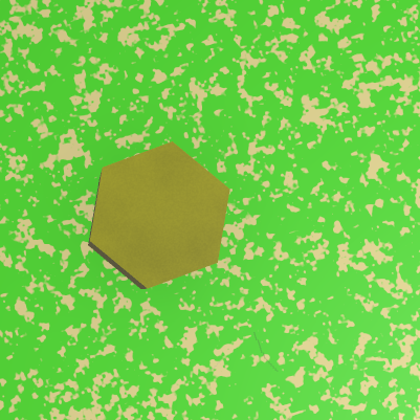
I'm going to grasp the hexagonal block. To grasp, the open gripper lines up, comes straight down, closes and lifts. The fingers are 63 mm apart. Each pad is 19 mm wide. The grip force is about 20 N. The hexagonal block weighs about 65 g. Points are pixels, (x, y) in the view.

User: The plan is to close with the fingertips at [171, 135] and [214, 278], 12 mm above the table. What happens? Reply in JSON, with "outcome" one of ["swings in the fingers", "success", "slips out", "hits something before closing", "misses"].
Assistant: {"outcome": "success"}
